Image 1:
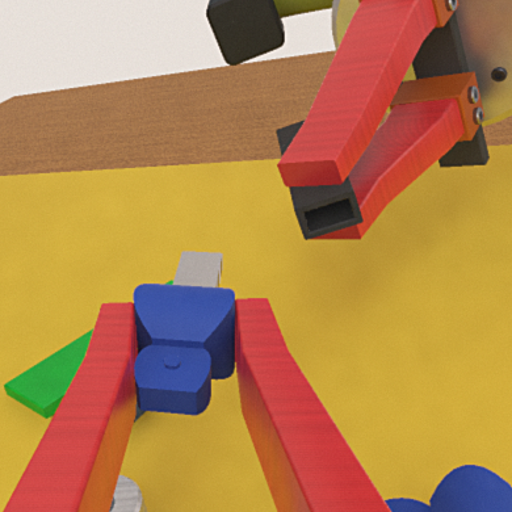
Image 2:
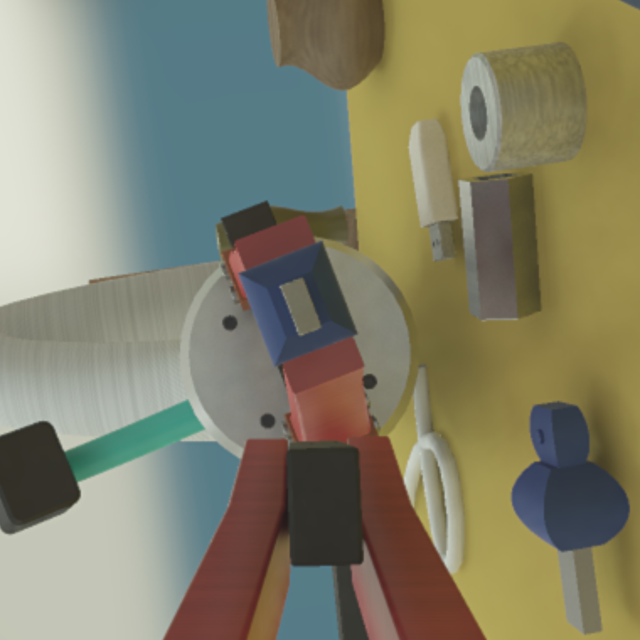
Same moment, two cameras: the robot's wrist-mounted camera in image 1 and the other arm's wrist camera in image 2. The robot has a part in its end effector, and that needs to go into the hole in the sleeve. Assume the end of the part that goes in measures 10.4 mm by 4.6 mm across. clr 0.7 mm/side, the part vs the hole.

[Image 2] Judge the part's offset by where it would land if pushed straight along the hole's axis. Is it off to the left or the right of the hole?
left
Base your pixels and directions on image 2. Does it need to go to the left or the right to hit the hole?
right
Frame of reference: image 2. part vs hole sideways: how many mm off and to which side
3 mm, left
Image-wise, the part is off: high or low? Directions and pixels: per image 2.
High
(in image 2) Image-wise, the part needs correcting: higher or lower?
Lower
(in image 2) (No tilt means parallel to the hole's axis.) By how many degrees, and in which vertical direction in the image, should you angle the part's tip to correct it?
8° up
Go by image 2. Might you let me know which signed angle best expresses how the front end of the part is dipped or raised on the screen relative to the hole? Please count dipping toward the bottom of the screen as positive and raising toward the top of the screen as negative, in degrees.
+8°
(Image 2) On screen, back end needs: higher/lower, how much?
Lower, 8°
